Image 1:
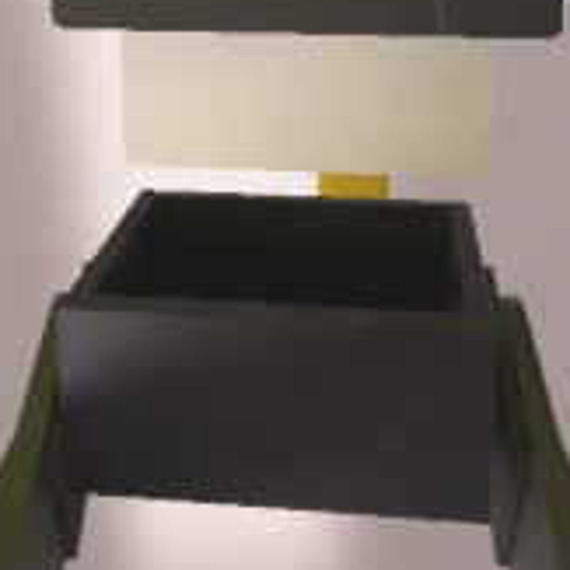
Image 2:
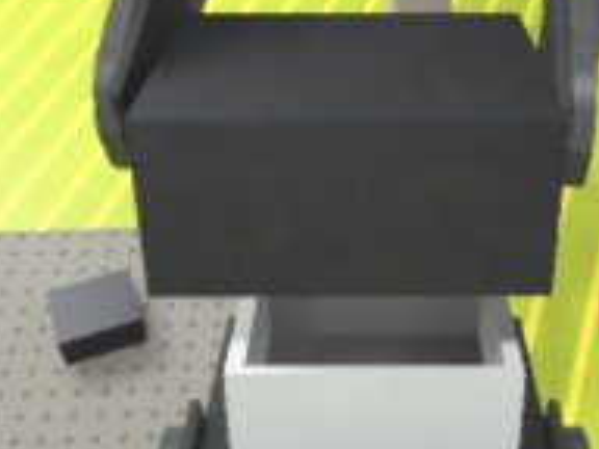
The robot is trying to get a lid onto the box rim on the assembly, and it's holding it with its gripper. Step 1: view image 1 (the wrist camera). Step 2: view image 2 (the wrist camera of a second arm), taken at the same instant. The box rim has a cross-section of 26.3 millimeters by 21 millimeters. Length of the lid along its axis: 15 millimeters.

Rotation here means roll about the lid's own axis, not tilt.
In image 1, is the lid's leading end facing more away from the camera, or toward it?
toward
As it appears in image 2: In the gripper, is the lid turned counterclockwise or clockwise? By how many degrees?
counterclockwise, 6°
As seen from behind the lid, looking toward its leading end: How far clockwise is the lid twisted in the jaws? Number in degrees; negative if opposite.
-6
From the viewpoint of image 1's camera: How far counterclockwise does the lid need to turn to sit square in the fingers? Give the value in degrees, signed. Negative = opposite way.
6
